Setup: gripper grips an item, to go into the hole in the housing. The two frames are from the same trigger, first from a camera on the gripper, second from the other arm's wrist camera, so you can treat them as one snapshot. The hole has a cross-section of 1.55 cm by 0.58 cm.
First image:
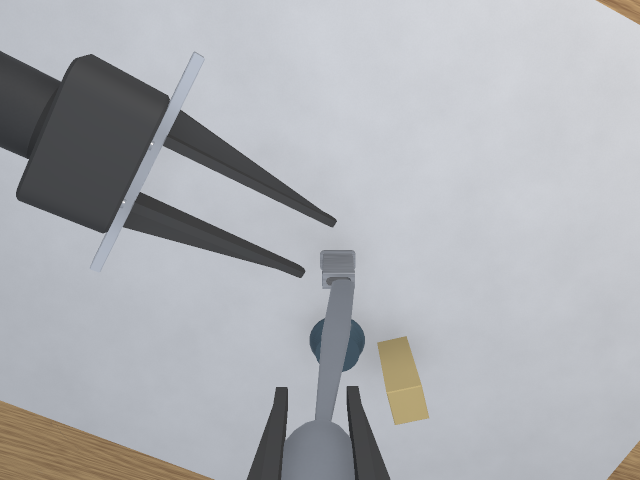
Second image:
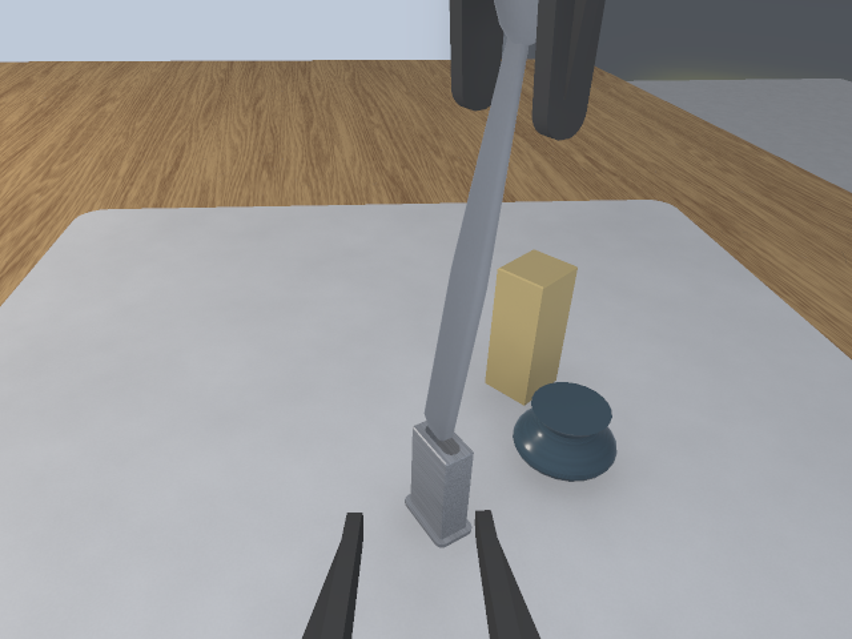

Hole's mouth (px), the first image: (338, 281)
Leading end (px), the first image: (343, 281)
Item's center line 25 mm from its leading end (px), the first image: (340, 301)
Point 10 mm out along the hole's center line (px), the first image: (338, 287)
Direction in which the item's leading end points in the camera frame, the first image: [0.11, -0.37, 0.92]
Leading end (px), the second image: (436, 432)
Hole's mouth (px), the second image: (442, 438)
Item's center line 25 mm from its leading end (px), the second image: (448, 374)
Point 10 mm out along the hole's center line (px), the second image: (444, 415)
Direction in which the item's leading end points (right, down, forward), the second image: [-0.13, 0.80, 0.58]
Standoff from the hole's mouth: 1 mm
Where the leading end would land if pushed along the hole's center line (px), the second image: (436, 433)
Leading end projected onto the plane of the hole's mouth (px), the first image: (343, 281)
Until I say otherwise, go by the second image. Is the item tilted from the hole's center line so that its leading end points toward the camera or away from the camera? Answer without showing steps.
Away
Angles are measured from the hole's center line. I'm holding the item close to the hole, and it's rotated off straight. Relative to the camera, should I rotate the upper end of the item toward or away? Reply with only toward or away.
away
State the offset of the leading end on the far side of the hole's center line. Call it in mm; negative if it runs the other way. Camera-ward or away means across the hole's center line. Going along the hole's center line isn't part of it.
2
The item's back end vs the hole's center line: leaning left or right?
Right
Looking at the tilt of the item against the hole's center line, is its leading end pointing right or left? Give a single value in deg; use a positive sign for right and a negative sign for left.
-6.0
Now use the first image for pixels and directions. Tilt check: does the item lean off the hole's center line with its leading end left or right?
Right
